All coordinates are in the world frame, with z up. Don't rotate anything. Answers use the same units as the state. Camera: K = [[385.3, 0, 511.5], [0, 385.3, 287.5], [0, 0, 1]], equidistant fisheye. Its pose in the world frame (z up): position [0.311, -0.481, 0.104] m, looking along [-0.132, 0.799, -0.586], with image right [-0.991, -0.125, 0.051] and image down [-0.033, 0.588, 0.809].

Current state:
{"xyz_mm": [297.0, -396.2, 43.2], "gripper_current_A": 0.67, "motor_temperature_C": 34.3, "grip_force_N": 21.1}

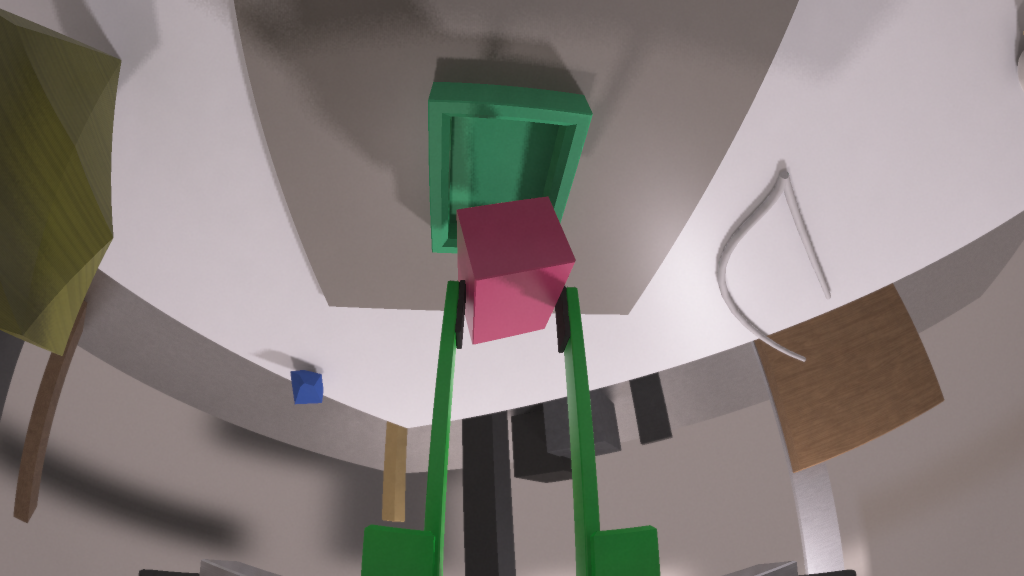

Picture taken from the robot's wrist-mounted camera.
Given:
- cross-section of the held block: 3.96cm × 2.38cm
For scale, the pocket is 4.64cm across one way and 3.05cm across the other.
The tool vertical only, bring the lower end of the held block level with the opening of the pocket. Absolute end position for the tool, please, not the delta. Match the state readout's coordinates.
[297.0, -396.2, 30.7]

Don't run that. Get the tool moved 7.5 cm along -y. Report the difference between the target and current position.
[0.0, -75.0, 0.0]
